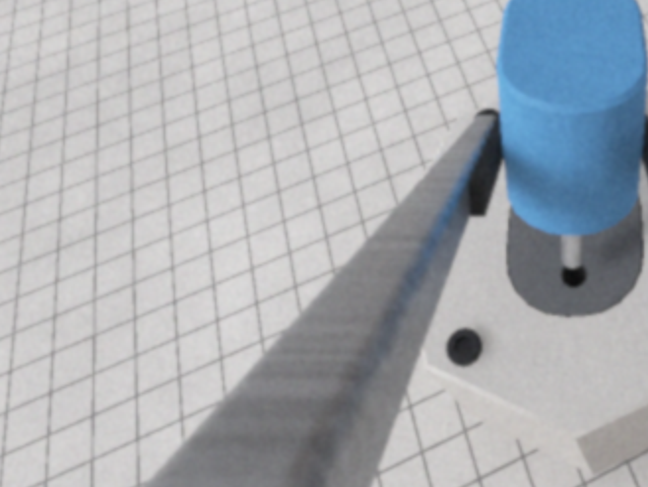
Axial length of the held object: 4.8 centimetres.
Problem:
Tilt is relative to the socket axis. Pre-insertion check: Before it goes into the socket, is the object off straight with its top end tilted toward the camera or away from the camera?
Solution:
Its top end is tilted 13° away from the camera.
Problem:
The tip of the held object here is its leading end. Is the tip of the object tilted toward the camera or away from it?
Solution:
toward
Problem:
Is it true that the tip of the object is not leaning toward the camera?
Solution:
No
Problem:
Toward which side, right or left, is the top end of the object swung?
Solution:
right
